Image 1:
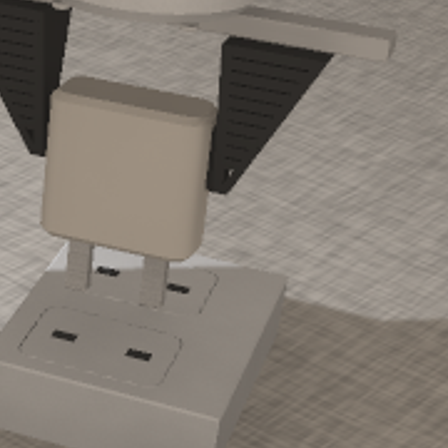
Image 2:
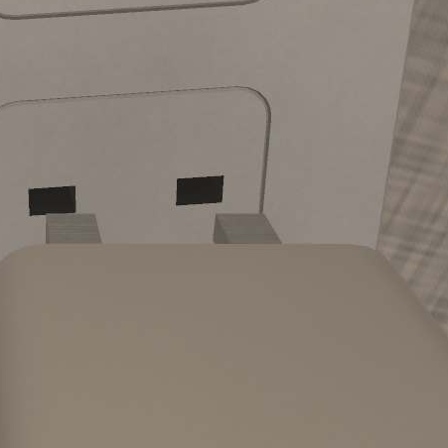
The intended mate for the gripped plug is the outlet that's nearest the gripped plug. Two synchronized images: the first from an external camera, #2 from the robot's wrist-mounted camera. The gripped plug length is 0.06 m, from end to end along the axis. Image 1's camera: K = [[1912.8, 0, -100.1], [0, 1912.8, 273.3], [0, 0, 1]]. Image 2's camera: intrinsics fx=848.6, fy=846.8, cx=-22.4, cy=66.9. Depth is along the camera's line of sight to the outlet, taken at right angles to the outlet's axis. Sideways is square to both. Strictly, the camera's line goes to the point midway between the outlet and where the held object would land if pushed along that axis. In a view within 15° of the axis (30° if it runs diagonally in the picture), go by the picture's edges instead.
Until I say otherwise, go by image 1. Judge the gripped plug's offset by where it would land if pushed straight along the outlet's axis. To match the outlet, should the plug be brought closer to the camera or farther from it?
Closer
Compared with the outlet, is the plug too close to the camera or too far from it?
Too far
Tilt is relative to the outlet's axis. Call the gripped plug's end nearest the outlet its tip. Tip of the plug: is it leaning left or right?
Right.
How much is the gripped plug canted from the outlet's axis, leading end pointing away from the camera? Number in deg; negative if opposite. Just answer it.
-2
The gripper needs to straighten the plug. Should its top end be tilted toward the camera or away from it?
toward
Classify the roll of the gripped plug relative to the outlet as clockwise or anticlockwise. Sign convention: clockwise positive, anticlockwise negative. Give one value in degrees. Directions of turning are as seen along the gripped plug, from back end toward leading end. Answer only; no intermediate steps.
3
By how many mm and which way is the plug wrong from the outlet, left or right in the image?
1.5 mm right
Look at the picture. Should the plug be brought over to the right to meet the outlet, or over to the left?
left
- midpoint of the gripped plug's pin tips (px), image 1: [114, 296]
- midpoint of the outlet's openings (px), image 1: [101, 345]
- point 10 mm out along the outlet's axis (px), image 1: [106, 314]
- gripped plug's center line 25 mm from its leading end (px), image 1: [122, 215]
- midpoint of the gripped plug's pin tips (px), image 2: [153, 224]
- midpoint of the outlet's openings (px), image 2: [126, 195]
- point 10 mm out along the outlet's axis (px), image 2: [141, 233]
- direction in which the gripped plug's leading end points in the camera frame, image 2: [0.00, -0.36, 0.93]
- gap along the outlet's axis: 14.0 mm
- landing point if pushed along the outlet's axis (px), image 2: [130, 171]
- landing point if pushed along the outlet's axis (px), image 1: [107, 339]
